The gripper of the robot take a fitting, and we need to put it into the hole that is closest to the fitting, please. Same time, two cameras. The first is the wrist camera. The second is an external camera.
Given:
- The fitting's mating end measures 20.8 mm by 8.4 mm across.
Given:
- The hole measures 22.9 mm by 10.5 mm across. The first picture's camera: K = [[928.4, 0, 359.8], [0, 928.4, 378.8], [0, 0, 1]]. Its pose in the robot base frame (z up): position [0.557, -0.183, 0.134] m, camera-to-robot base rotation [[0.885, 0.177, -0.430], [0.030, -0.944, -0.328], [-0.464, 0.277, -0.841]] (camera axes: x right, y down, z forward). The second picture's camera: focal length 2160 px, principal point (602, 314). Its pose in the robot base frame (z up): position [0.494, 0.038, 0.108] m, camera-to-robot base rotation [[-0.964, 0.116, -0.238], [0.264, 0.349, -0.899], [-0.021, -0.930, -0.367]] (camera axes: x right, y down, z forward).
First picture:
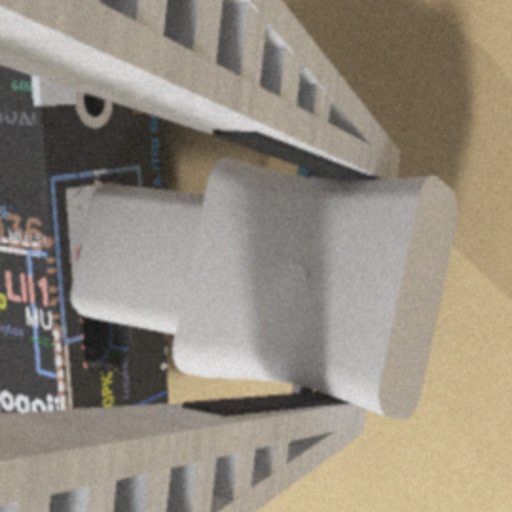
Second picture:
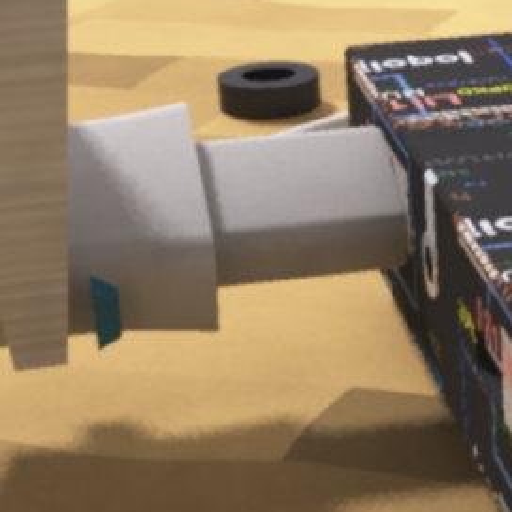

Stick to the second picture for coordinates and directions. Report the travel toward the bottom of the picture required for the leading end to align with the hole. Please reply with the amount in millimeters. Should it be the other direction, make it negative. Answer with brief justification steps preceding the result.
Leading end at (392, 195), hole at (382, 184)
Gap along the axis ≈ 0.2 mm
Pushed straight in, it lands at (394, 195)
Its miss has a component of 12.3 px toward the bottom of the picture
Scale that way ≈ 8.02 px/mm
Offset = 12.3 / 8.02 = 1.5 mm
=> -1.5
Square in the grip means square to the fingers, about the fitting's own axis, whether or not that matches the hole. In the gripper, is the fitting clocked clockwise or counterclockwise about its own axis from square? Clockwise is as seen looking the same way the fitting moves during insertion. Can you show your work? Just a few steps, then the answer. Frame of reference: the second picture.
Across its leading end, its midline runs from (392, 219) to (393, 170)
Square in the fingers, that would run from (392, 222) to (392, 167)
So it's rolled about 8° clockwise
=> clockwise
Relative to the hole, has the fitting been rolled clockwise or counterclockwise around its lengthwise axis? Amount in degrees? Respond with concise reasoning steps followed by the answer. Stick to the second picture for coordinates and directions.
Across its leading end, its midline runs from (392, 219) to (393, 170)
Matched to the hole, that would run from (394, 226) to (391, 164)
So it's rolled about 23° clockwise
=> clockwise, 23°
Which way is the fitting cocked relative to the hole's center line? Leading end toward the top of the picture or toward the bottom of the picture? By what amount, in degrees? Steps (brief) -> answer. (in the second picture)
Leading end at (392, 195)
30 mm back along its center line: (145, 220)
If it were straight, that would be at (145, 221)
The difference has a component of 0.7 px toward the top of the picture
At about 8.37 px/mm, that's 0.7 / 8.37 = 0.1 mm
Its tail end leans asin(0.1 / 30) = 0° that way
=> 0°
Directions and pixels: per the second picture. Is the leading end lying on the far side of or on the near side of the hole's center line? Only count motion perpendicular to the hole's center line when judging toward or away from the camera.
near side
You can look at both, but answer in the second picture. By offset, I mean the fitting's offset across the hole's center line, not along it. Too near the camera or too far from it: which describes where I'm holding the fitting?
Too near the camera.
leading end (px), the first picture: (98, 251)
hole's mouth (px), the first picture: (106, 302)
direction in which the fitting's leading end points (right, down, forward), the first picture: [-0.88, -0.18, 0.43]
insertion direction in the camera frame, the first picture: [-0.89, -0.18, 0.43]
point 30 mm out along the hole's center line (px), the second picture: (142, 208)
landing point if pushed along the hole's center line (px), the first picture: (98, 251)
